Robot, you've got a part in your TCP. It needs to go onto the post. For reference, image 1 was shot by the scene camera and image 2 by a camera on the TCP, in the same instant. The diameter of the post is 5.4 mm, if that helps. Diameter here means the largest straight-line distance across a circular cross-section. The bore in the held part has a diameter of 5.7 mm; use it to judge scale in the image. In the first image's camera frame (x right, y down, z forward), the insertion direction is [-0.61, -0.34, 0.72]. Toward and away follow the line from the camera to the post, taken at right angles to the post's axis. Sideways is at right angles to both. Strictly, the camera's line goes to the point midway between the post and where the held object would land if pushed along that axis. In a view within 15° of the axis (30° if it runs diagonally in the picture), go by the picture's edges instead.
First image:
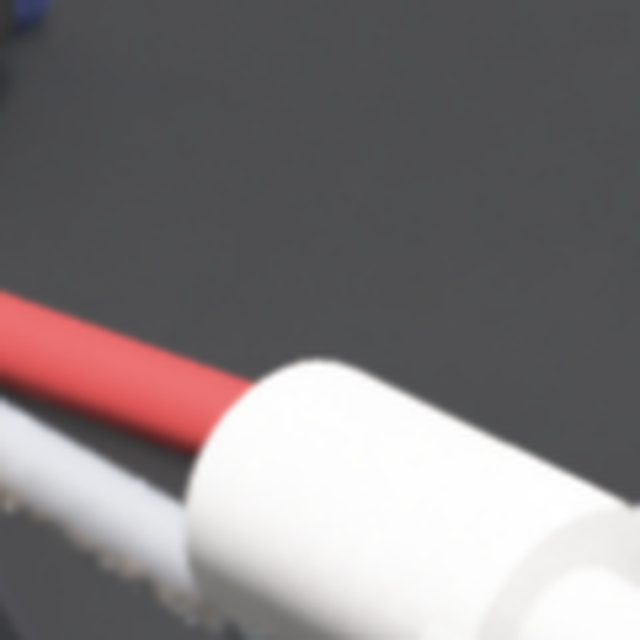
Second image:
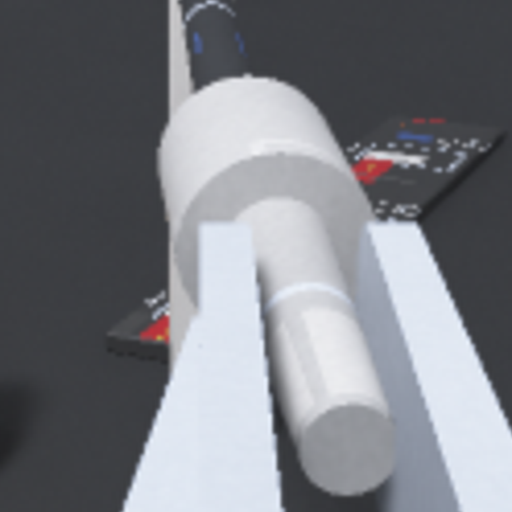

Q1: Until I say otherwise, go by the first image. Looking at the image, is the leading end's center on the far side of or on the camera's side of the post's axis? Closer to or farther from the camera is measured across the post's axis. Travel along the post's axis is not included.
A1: Camera's side
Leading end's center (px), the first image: [285, 491]
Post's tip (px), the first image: [266, 610]
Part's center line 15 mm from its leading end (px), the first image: [474, 591]
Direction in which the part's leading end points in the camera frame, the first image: [-0.64, -0.34, 0.69]
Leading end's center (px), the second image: [246, 160]
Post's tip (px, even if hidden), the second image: [258, 243]
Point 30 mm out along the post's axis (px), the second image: [288, 383]
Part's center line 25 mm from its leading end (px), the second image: [282, 262]
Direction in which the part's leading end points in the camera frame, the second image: [-0.07, -0.30, 0.95]
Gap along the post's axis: 2.4 mm
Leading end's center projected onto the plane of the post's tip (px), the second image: [244, 152]
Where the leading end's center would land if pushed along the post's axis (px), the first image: [257, 475]

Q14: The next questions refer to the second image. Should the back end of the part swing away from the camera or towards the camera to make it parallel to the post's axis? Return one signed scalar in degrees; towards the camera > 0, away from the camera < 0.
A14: 1
